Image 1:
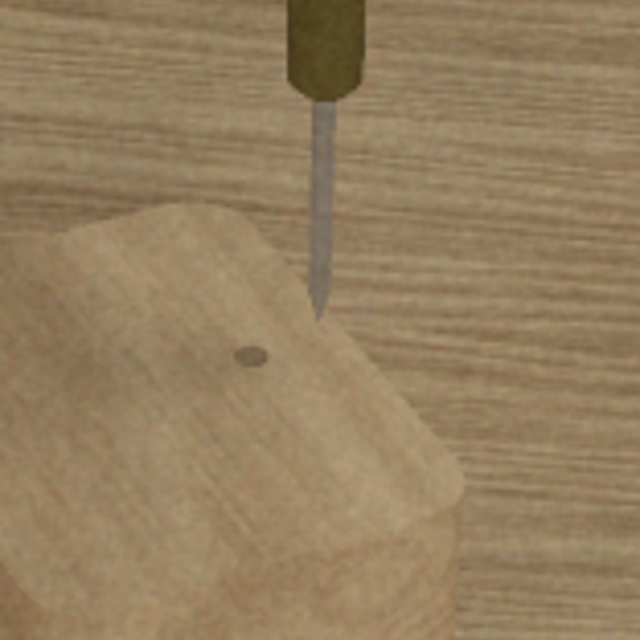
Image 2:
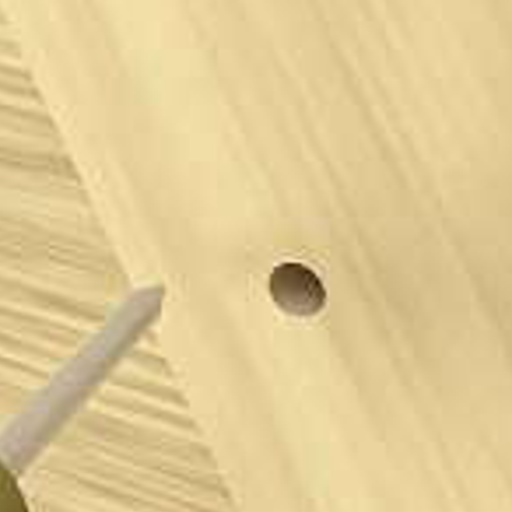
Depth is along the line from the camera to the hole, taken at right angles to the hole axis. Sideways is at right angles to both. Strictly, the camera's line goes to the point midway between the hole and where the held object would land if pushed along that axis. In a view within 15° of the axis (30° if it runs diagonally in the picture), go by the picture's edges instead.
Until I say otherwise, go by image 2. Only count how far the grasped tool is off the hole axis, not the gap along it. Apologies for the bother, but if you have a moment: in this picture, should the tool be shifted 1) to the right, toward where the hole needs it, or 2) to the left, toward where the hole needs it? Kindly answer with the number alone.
1
